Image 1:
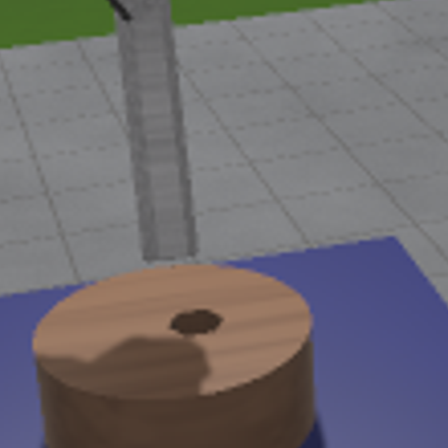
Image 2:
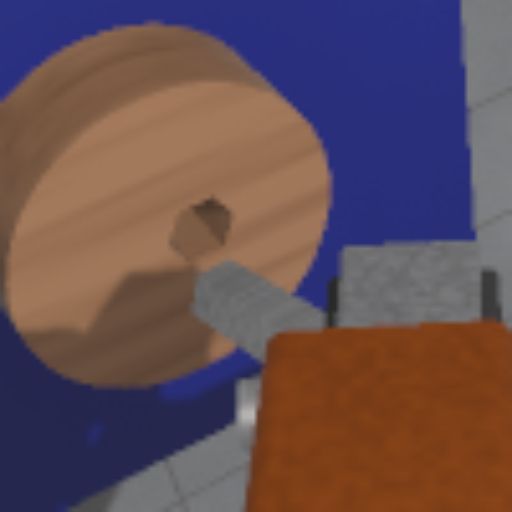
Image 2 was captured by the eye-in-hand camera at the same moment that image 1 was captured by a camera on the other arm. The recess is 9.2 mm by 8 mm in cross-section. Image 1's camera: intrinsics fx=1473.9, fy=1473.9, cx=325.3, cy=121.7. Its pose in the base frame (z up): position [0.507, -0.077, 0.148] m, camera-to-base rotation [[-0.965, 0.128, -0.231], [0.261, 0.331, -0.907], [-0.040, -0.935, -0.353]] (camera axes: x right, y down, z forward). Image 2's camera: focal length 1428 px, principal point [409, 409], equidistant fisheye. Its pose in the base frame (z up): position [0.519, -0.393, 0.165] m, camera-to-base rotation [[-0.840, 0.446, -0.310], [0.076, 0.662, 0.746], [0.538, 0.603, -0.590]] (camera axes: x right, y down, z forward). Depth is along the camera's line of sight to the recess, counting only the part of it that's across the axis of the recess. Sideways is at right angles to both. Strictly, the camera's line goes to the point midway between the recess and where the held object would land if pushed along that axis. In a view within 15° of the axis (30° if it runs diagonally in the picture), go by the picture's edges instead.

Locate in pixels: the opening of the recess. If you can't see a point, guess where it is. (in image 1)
[196, 322]
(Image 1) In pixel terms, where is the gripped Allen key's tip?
[171, 258]
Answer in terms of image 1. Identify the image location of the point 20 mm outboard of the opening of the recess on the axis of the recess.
[186, 205]
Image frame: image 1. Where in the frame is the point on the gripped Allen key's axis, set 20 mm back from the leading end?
[156, 129]
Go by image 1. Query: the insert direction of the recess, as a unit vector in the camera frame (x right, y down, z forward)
[0.04, 0.93, 0.35]
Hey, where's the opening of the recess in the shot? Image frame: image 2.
[201, 229]
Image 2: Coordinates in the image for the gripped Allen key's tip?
[222, 294]
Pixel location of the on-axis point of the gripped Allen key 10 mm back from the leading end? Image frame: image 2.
[257, 316]
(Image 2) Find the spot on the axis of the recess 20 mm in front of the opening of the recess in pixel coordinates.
[280, 323]
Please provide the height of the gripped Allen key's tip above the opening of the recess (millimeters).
11.7
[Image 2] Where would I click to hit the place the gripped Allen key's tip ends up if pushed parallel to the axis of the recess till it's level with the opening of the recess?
[179, 241]
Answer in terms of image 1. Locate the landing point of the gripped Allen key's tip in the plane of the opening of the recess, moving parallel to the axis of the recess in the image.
[176, 326]
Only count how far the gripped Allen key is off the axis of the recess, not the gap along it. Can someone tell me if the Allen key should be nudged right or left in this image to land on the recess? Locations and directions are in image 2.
It should be nudged right.
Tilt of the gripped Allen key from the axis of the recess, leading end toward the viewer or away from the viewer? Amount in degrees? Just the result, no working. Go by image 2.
20° away
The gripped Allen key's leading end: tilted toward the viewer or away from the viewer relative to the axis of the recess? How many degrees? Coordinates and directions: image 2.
20° away
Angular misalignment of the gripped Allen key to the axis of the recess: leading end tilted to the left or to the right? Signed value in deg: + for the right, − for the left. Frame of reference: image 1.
2
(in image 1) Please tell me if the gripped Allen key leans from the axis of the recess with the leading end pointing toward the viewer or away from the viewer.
toward
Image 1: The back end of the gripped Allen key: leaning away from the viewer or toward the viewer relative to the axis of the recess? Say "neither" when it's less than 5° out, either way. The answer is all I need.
away
